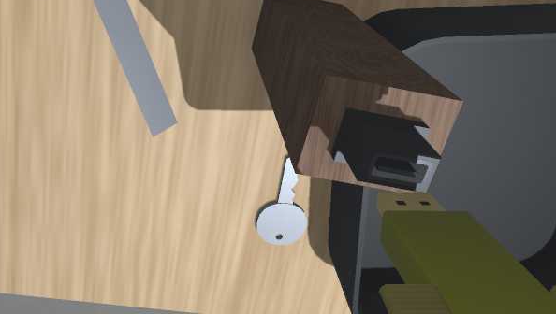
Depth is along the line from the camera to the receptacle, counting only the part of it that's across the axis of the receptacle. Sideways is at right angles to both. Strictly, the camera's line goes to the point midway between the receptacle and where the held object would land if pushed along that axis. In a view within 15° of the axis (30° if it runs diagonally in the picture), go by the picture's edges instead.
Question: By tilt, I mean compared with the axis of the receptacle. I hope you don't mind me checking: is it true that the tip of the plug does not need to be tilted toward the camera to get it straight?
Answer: No
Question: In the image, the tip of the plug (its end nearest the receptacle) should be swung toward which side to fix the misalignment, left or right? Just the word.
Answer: right
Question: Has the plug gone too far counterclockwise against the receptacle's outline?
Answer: Yes
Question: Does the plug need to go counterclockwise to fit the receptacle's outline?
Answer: No
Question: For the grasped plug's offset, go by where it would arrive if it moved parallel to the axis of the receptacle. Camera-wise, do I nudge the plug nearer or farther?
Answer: nearer
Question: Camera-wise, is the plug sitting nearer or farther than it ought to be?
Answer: farther
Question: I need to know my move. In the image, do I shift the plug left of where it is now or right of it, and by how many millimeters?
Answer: Right of it, 3 mm
